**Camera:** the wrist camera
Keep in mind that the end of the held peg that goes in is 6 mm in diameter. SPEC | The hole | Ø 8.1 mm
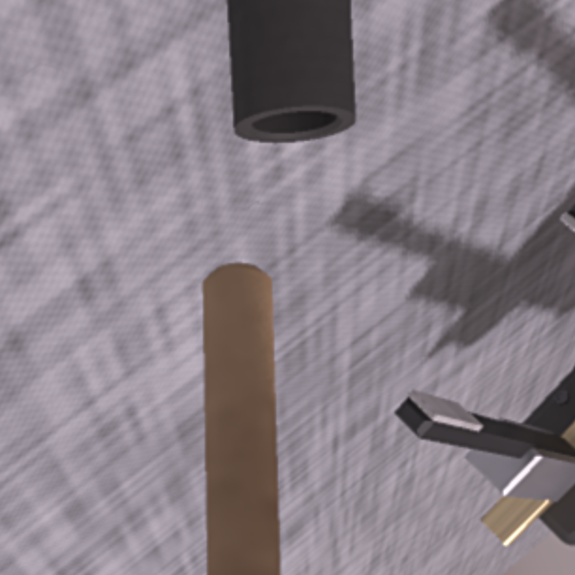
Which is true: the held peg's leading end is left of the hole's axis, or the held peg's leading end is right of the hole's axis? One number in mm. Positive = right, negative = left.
-6
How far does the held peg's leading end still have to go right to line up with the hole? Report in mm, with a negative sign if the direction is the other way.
+6
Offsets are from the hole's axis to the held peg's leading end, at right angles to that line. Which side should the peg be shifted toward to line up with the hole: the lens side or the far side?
the far side
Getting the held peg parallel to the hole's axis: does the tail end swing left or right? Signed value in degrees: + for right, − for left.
+1
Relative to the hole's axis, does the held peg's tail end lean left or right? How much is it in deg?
left, 1°
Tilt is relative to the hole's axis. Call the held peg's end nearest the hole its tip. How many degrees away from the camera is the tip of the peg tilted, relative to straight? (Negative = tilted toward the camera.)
15°
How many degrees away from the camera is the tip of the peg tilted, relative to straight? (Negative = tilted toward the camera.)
15°
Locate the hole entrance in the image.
(294, 125)
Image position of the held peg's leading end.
(237, 272)
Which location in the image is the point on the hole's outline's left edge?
(252, 129)
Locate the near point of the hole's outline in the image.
(295, 112)
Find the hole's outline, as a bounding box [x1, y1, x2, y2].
[252, 112, 337, 138]
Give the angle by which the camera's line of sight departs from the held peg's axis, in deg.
67°
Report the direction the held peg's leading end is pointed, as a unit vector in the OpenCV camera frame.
[-0.01, -0.98, 0.19]
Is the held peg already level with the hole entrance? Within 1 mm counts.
no
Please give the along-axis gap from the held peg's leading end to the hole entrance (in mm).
15 mm
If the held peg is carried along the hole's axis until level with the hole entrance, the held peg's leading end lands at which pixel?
(227, 93)
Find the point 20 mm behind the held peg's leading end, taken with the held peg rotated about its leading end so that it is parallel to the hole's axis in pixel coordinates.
(249, 506)
